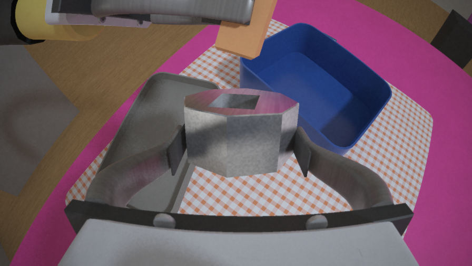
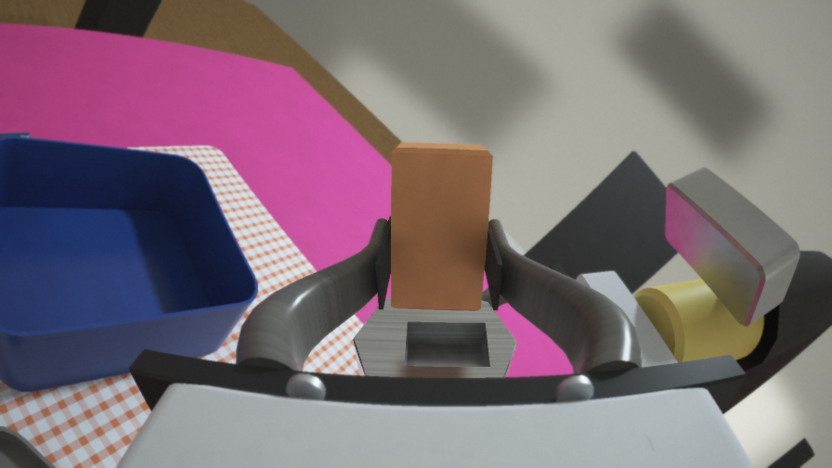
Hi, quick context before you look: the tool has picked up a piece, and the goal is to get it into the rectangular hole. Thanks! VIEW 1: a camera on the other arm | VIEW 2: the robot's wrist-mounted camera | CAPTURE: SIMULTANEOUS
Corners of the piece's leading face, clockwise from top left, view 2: (399, 286), (471, 288), (475, 310), (395, 308)
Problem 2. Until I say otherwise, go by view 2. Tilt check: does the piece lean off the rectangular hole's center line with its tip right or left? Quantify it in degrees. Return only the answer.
0 degrees
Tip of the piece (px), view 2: (435, 298)
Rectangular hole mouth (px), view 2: (447, 343)
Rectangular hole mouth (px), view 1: (236, 100)
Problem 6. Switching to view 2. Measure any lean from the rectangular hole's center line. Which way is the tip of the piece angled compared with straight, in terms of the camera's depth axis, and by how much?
Toward the camera, 16°
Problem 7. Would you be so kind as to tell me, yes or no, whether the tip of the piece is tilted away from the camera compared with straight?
No
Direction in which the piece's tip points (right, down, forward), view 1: [-0.28, 0.86, 0.41]
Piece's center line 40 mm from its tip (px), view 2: (441, 162)
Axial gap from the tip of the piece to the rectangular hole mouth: 0.021 m
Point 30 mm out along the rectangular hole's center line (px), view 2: (451, 275)
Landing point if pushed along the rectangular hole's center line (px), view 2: (434, 343)
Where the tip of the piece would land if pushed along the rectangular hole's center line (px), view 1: (237, 98)
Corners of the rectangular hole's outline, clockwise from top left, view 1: (206, 106), (222, 93), (260, 95), (254, 109)
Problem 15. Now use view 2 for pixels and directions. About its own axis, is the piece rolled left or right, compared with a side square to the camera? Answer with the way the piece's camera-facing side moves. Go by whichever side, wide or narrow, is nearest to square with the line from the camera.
Right
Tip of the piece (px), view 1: (238, 53)
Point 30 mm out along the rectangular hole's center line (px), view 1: (237, 33)
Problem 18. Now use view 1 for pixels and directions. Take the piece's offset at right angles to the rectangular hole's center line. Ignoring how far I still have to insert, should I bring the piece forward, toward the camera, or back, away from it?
I should bring it forward.
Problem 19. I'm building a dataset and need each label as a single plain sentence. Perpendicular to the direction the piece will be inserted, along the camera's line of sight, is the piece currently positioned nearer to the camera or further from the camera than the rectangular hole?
It is positioned further from the camera.
